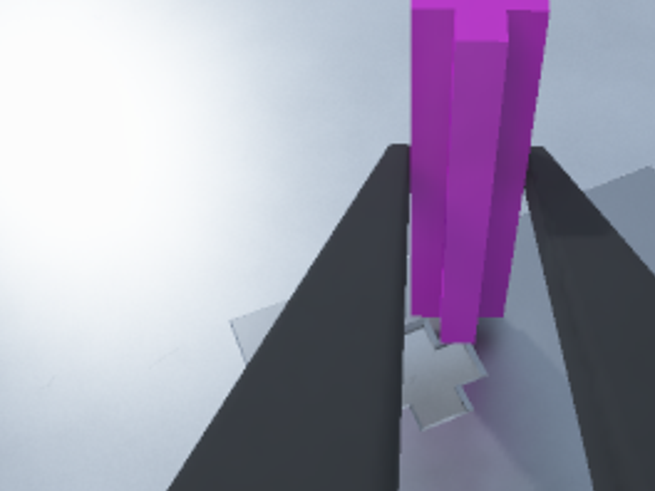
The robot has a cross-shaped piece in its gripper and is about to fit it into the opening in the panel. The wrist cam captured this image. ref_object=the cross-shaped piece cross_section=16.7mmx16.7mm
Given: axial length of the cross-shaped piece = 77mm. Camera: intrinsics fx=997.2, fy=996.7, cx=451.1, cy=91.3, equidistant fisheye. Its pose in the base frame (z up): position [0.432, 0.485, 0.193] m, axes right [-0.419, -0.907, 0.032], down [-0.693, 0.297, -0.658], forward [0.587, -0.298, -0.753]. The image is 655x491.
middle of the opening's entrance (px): [423, 372]
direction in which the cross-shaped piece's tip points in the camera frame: [-0.03, 0.66, 0.75]
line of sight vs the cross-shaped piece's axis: 29.1°
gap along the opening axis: 6 mm
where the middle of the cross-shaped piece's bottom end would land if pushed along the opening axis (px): [455, 317]

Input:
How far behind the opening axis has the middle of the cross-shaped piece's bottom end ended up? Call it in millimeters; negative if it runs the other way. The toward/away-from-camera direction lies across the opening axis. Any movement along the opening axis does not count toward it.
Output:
12

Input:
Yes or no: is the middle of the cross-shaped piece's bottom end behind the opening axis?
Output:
yes

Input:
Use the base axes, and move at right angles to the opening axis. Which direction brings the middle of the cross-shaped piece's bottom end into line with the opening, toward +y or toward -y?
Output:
+y

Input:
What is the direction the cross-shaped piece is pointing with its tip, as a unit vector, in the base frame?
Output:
[0.00, 0.00, -1.00]

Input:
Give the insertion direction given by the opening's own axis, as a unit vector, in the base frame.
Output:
[0.00, 0.00, -1.00]

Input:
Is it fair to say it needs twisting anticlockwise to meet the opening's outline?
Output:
Yes
